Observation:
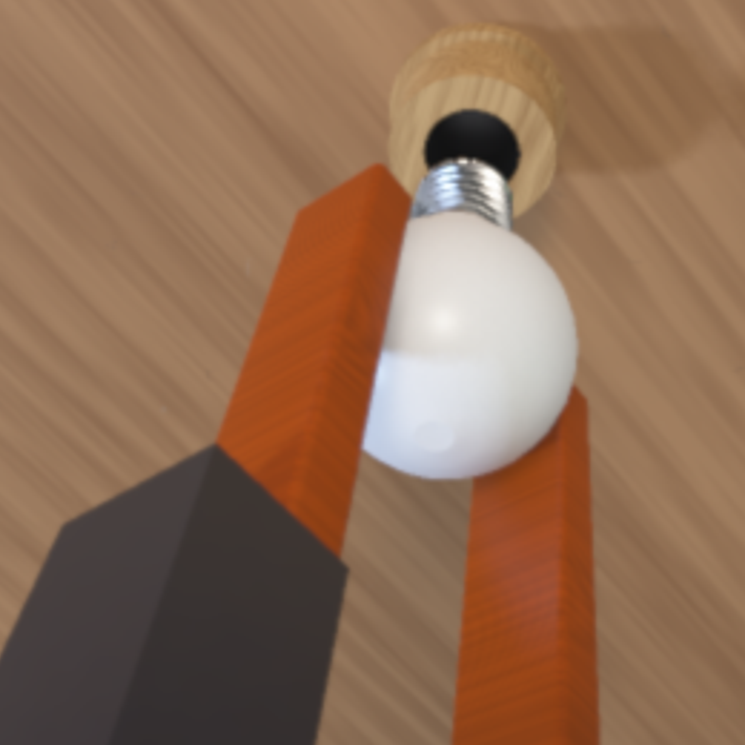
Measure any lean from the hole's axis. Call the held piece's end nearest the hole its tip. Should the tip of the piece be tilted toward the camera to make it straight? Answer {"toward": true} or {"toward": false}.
{"toward": false}
